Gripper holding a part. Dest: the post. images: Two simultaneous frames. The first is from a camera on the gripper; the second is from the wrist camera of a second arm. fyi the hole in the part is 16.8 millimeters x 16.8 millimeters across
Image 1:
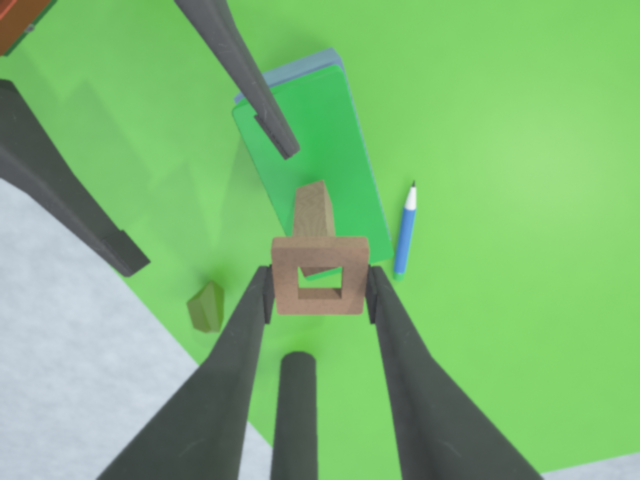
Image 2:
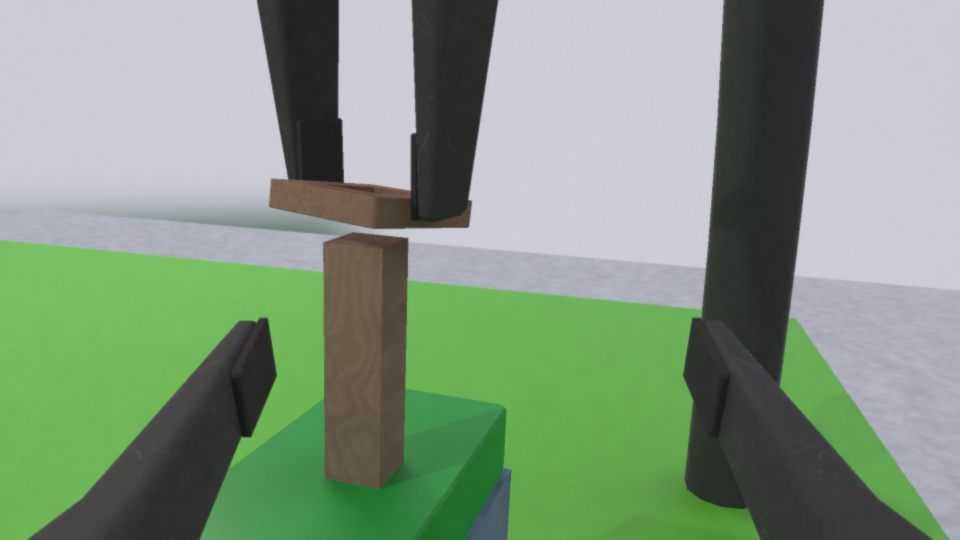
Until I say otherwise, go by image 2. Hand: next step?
Tilt the part's tail end 5° left and 4° closer to the camera, pivoting on its leading end. Twist it 19° counterclockwise, as seen from its tail end. Shift the part 1.0 mm left and 3.5 mm closer to the camera. Then slide it straight on.
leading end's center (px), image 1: [319, 271]
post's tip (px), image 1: [315, 258]
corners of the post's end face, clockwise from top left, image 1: [291, 248], [327, 237], [338, 267], [304, 277]
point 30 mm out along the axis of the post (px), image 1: [316, 309]
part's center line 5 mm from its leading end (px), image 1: [320, 280]
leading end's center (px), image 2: [371, 217]
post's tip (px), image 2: [367, 239]
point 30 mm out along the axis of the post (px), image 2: [368, 109]
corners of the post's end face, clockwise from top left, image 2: [323, 242], [353, 232], [408, 237], [382, 248]
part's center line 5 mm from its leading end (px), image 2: [373, 196]
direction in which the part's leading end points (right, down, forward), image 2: [-0.12, 0.98, 0.15]
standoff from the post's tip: 4.7 mm
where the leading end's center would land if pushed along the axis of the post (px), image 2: [371, 237]
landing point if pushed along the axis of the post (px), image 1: [319, 264]
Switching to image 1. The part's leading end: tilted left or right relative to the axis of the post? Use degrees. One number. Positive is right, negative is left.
1
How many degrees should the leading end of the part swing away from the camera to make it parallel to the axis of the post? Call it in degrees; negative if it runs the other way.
6
